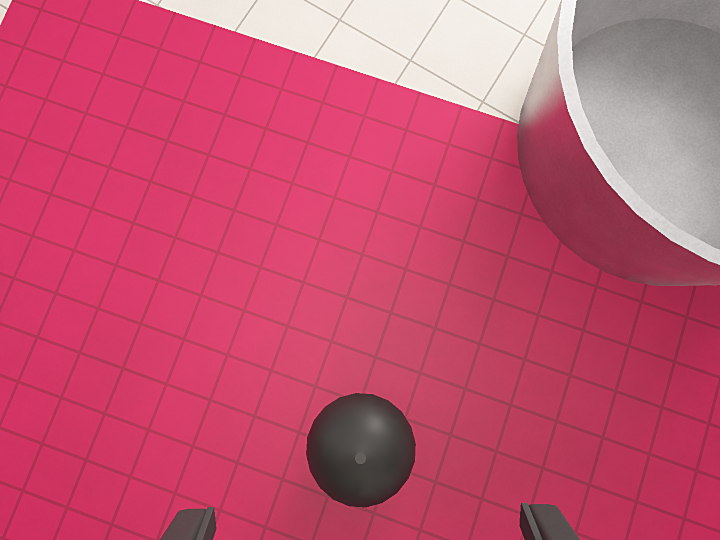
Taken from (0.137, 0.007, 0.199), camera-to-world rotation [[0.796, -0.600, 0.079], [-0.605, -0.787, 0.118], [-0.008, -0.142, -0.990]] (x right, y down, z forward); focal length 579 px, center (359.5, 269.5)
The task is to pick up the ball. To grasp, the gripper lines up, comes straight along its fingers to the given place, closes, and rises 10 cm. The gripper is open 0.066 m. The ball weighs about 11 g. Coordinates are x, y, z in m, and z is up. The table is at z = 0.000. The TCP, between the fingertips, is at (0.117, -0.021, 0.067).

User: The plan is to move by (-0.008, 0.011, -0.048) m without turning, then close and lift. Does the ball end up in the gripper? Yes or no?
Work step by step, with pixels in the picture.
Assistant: Open fingertips: (213, 459) and (432, 456)
Their height above the table: 0.019 m
Way in: clear.
The fingers overlap it by 0.014 m from their tips.
Width at the pads: 0.031 m
Once gripped, the pads press on it about 15° from head-on.
Weight: about 11 g
Center of mass: (360, 448)
The pads can hold that.
Answer: Yes
